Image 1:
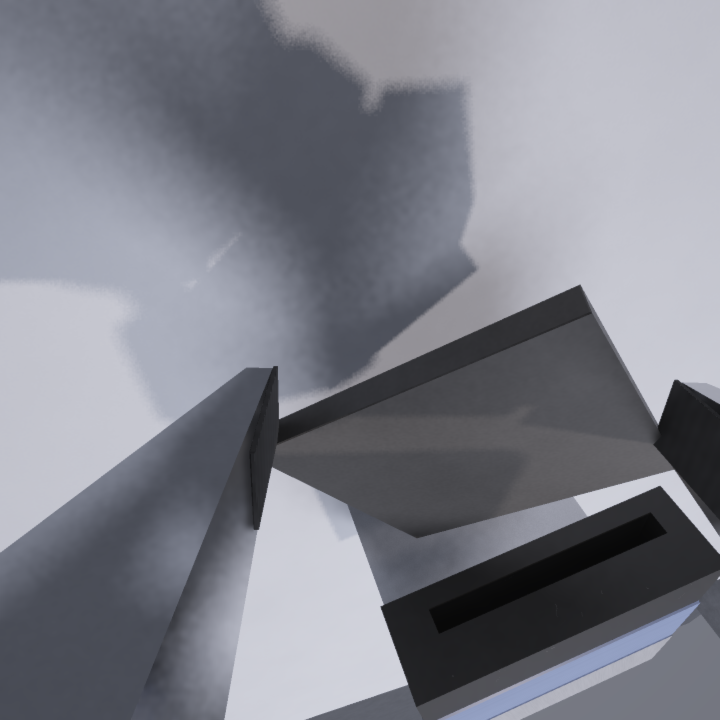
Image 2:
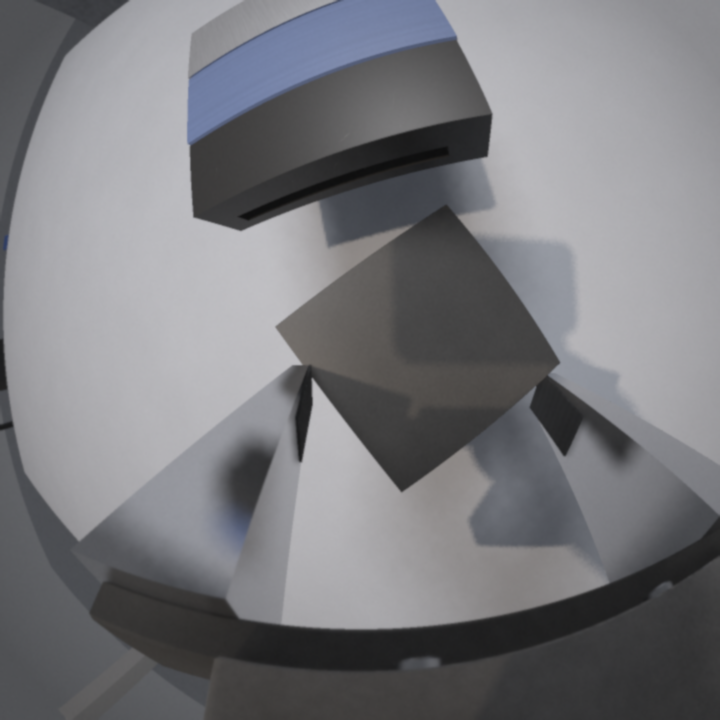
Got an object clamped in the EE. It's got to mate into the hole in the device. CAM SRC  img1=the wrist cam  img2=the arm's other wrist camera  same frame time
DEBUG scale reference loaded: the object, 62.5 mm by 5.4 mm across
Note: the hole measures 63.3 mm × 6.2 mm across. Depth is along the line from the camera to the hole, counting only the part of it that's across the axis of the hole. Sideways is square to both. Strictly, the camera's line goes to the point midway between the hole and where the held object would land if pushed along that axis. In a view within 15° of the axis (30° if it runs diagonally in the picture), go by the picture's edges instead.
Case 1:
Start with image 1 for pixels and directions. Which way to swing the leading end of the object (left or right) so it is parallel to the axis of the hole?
Left

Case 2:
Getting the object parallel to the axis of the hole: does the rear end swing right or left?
Right

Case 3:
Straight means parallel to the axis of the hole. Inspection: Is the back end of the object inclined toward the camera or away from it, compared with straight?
The back end is inclined 15° toward the camera.

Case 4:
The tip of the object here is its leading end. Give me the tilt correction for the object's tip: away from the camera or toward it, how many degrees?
Toward the camera, 15°

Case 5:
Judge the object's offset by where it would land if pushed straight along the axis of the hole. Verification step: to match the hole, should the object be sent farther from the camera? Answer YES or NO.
NO

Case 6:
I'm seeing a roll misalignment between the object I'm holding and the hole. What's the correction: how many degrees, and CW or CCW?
19° CCW
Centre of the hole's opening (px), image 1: [548, 570]
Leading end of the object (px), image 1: [530, 496]
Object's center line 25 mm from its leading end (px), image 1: [484, 459]
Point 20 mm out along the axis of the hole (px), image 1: [555, 538]
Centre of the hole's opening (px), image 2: [335, 182]
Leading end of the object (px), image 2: [363, 262]
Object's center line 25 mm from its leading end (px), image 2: [416, 331]
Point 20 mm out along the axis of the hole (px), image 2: [349, 248]
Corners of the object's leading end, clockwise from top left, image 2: [274, 326], [446, 203], [442, 211], [279, 328]
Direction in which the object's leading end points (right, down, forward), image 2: [-0.60, -0.80, 0.01]
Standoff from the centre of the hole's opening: 23 mm
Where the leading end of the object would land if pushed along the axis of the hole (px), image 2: [348, 193]
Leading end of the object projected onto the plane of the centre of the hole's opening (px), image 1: [526, 536]

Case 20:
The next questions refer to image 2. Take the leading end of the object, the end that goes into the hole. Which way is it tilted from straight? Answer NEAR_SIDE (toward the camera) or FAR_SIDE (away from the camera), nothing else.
FAR_SIDE

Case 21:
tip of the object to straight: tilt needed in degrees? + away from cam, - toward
-4°
